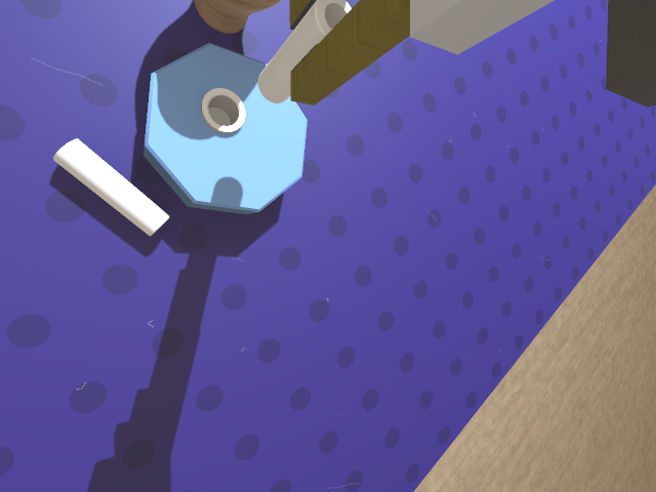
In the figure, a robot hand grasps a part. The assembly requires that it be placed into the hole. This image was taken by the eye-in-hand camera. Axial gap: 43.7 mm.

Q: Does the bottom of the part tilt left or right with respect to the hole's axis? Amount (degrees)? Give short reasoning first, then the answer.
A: Bottom at (274, 86)
50 mm back along its center line: (320, 35)
If it were straight, that would be at (320, 35)
The difference has a component of 0.0 px right
At about 2.45 px/mm, that's 0.0 / 2.45 = 0.0 mm
Its top leans asin(0.0 / 50) = 0° that way
Final answer: 0°
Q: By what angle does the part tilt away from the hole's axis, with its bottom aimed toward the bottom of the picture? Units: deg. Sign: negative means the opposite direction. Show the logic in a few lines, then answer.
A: Bottom at (274, 86)
50 mm back along its center line: (320, 35)
If it were straight, that would be at (320, 35)
The difference has a component of 0.0 px toward the top of the picture
At about 2.7 px/mm, that's 0.0 / 2.7 = 0.0 mm
Its top leans asin(0.0 / 50) = 0° that way
Final answer: 0
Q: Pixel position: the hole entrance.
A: (224, 110)
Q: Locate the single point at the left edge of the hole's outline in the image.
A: (208, 107)
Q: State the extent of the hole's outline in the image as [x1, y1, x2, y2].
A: [208, 94, 239, 125]
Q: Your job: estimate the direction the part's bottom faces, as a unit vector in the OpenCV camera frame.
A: [-0.49, -0.03, 0.87]
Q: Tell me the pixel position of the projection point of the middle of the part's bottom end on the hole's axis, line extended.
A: (244, 81)
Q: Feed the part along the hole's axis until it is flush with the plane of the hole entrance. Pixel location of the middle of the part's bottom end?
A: (249, 113)
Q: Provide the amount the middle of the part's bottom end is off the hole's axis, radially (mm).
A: 15.2 mm
